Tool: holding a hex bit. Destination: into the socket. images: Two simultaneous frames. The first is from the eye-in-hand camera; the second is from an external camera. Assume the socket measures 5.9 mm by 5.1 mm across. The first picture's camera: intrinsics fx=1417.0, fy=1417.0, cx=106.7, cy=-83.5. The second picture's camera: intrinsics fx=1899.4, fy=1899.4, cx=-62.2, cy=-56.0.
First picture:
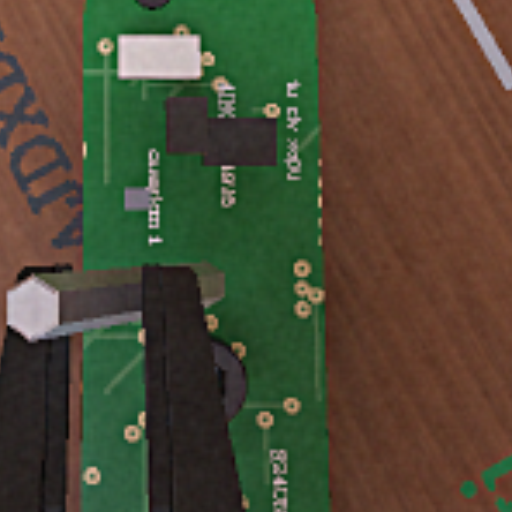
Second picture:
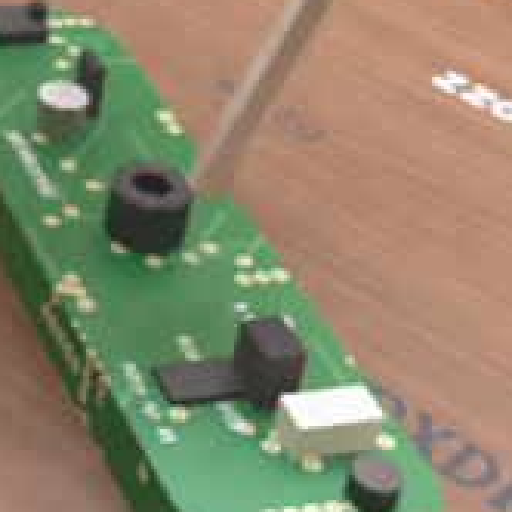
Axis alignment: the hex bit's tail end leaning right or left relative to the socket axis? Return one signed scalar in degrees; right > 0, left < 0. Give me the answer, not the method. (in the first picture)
-19
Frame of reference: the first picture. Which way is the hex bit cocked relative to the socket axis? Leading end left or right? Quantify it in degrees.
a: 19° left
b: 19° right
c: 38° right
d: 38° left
b
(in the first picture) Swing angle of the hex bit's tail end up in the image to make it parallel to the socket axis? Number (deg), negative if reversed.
-2
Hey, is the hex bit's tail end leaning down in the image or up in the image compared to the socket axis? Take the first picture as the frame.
up
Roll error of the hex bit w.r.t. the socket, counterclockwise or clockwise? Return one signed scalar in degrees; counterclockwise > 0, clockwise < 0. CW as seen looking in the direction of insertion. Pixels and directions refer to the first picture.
0
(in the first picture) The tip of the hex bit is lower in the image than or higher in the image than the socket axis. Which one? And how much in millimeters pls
12.5 mm higher
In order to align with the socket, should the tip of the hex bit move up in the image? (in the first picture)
no
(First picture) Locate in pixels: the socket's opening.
[204, 384]
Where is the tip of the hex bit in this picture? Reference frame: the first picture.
[207, 284]
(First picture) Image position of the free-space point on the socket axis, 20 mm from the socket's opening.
[216, 408]
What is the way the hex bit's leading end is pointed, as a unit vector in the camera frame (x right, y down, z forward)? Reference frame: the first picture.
[0.32, 0.21, 0.93]
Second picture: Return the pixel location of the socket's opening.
[153, 182]
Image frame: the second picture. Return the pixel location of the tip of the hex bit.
[202, 190]
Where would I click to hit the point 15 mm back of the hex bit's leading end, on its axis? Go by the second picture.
[261, 90]
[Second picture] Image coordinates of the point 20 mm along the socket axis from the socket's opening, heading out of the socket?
[179, 49]
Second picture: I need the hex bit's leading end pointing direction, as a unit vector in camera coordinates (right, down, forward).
[-0.42, 0.84, 0.35]
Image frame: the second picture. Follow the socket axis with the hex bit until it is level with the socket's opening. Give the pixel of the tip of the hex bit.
[192, 240]
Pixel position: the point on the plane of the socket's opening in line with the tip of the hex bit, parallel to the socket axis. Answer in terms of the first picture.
[203, 280]
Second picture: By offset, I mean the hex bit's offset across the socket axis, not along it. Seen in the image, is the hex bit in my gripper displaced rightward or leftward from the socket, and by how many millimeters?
Rightward, 6.2 mm
